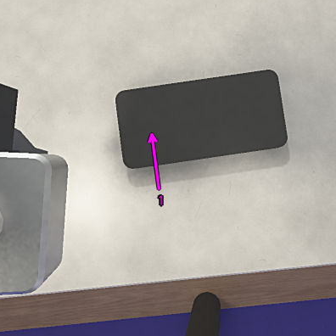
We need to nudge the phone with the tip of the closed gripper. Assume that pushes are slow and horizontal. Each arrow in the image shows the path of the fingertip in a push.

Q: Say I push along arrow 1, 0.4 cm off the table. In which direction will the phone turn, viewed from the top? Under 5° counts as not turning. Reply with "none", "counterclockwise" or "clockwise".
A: clockwise
